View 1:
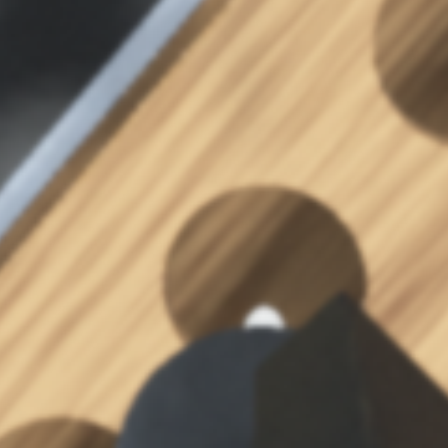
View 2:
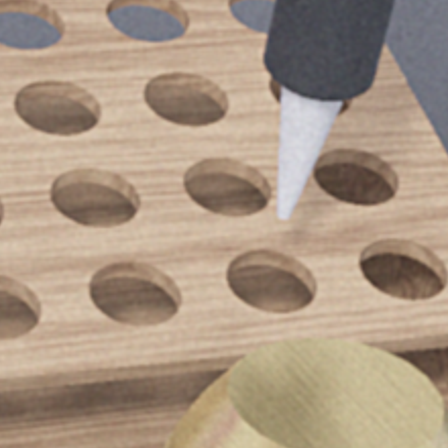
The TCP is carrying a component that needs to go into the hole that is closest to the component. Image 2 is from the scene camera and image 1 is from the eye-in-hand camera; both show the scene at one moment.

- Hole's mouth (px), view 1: [265, 285]
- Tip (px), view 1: [264, 323]
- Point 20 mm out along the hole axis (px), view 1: [256, 350]
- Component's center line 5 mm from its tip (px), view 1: [264, 343]
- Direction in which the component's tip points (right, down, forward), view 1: [-0.01, -0.39, 0.92]
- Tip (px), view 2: [283, 214]
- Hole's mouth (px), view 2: [271, 281]
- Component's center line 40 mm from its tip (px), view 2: [329, 23]
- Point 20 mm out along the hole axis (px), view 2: [293, 195]
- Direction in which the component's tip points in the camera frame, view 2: [-0.17, 0.79, 0.59]
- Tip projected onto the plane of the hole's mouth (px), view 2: [266, 283]
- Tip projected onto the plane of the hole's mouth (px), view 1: [270, 273]
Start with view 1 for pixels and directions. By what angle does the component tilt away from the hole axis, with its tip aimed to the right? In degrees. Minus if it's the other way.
-2
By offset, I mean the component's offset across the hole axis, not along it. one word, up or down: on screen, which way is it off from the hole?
up
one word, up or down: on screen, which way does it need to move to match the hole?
down
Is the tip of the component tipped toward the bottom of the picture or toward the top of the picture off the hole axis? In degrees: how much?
Up, 3°
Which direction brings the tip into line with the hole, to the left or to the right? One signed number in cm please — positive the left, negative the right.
0.04
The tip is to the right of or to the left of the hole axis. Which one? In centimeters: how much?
Right, 0.04 cm
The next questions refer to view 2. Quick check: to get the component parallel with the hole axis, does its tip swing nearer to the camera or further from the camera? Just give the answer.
Further
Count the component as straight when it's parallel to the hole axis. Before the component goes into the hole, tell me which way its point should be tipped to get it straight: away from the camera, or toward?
Away
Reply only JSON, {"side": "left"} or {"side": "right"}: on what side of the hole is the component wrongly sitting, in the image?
{"side": "left"}
